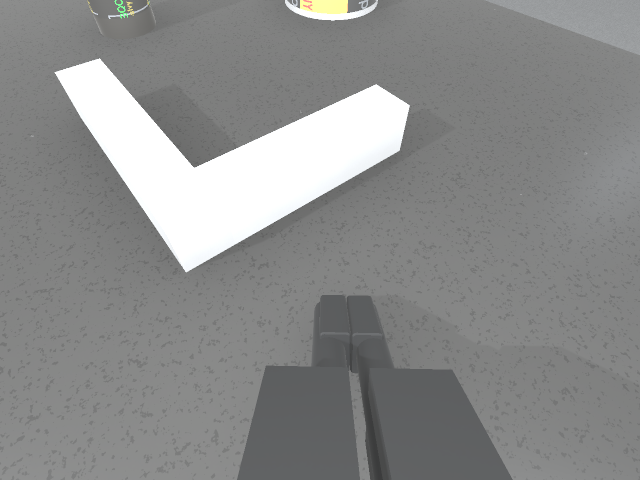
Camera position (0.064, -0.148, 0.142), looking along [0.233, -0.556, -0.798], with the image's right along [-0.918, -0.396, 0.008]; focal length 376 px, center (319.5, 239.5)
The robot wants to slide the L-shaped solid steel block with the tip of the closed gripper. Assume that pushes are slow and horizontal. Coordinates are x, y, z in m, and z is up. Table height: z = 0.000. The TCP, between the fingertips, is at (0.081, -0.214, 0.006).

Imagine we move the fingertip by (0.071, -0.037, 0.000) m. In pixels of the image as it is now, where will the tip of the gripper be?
(238, 197)

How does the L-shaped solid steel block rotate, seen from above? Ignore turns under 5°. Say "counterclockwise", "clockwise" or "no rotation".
no rotation

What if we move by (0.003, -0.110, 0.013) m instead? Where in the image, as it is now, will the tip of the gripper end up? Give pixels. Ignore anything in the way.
(415, 127)

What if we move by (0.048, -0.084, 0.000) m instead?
(318, 152)
